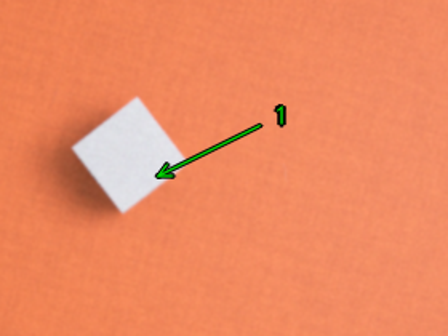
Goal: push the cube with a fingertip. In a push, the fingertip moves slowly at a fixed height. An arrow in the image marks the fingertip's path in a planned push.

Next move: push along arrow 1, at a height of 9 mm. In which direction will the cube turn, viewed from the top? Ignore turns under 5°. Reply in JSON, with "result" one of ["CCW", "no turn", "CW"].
{"result": "CW"}
